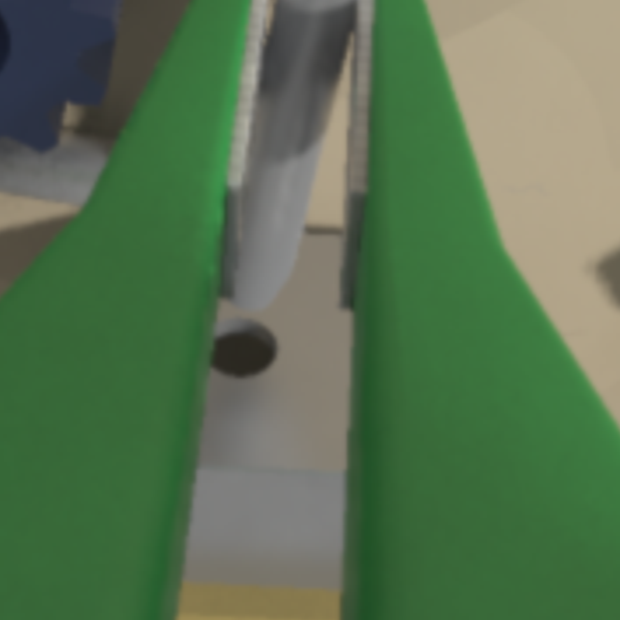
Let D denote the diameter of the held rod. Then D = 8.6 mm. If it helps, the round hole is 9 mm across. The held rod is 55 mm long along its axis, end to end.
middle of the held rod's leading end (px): [248, 291]
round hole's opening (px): [239, 347]
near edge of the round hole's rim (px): [237, 377]
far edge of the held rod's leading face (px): [249, 272]
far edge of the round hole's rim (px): [241, 317]
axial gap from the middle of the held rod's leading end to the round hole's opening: 8.2 mm
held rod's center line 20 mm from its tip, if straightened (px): [257, 159]
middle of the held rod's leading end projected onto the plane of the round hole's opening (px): [244, 341]
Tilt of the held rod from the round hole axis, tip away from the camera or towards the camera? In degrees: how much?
1 deg towards
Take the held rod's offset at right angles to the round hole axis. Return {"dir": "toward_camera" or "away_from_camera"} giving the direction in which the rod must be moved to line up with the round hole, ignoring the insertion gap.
{"dir": "toward_camera"}
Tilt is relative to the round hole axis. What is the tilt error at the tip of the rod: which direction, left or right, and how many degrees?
Left, 7°
